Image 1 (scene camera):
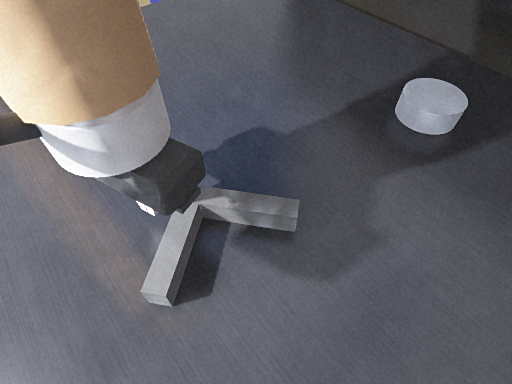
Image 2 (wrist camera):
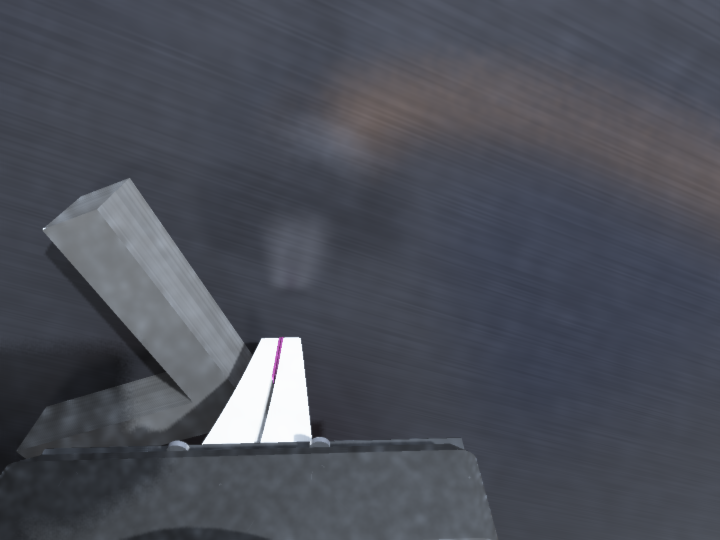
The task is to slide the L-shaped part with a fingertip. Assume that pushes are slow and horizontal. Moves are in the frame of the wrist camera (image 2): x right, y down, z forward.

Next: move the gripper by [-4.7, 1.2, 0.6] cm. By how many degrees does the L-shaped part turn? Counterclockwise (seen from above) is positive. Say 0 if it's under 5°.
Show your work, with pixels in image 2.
The push goes from [281, 341] to [159, 369].
In image 2, it goes mostly left.
The center of mass is at [152, 368]. Projected to the push's height, it's at [149, 375].
The push's line passes through the center of mass.
Pushing left, through the center of mass, slides it with almost no turn.
Answer: 0

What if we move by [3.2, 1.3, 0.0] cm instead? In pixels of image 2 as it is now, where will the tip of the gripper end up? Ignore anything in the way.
[370, 376]
